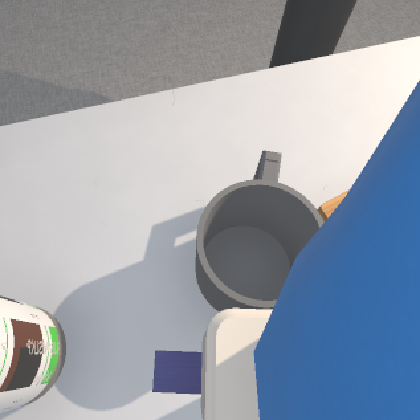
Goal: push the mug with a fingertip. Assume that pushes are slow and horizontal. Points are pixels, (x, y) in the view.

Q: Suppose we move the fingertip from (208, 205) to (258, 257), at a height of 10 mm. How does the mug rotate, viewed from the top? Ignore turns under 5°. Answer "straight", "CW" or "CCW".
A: CW
